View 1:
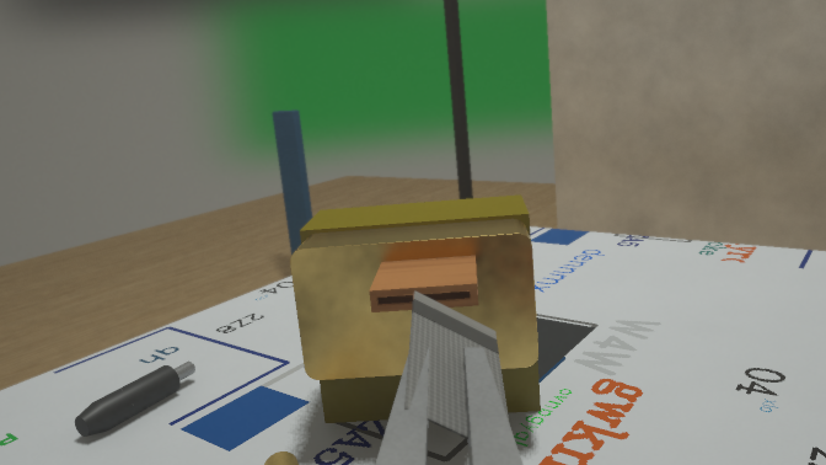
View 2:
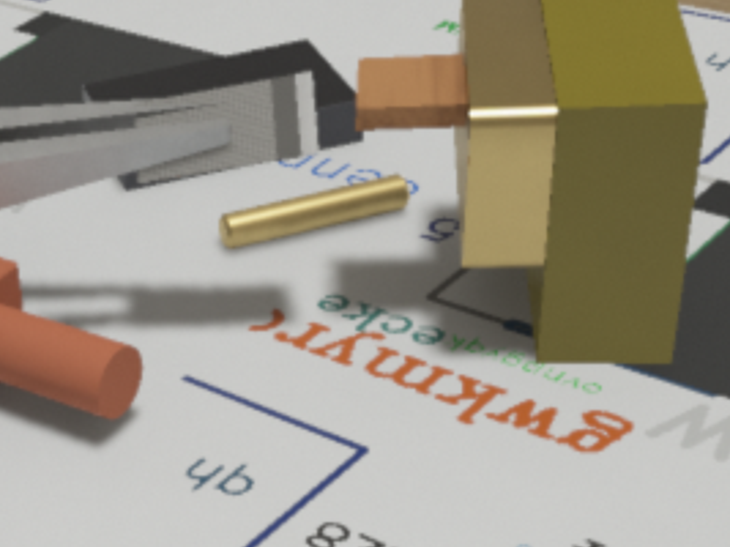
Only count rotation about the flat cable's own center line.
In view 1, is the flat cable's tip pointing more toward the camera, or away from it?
away
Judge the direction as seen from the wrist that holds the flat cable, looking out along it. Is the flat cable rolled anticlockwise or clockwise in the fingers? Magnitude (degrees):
29° clockwise
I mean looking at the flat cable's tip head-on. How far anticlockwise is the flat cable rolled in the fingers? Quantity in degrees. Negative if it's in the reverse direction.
29
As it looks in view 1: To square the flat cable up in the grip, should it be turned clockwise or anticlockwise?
anticlockwise
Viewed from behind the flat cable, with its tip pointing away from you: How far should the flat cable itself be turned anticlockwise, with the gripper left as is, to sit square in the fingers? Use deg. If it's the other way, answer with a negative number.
29
